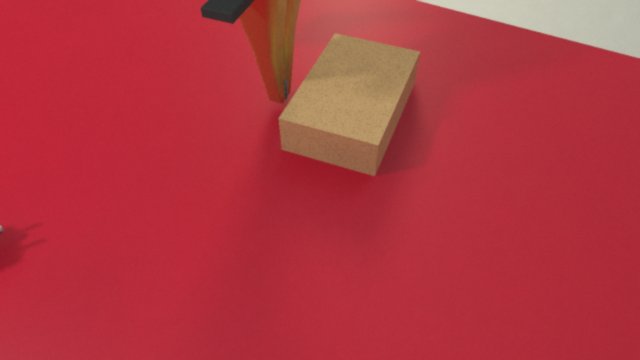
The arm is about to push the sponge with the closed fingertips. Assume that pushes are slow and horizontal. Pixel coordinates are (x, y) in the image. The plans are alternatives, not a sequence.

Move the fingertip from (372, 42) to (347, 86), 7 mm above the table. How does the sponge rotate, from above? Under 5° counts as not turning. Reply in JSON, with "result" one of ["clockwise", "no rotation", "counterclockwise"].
{"result": "counterclockwise"}

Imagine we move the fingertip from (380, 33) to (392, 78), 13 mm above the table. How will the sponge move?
It slides, and turns clockwise by about 15° (seen from above).

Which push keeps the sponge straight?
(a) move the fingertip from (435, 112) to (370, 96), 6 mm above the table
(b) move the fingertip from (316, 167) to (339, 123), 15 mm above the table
(b)

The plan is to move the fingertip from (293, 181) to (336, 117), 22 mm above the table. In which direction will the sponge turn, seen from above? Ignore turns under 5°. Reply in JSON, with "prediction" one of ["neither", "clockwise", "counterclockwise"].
{"prediction": "neither"}

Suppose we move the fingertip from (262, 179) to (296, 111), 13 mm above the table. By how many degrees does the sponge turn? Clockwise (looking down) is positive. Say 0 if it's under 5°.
18

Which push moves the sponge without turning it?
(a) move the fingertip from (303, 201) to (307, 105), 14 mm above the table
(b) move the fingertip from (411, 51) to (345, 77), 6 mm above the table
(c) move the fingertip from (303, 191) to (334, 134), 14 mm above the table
(c)

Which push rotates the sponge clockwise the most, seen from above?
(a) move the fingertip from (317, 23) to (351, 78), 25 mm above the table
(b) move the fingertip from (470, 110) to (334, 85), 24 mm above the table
(a)

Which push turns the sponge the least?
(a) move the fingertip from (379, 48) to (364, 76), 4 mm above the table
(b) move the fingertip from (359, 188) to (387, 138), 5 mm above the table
(a)

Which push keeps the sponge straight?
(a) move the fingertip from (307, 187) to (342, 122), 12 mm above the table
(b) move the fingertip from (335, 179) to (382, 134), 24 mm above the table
(a)
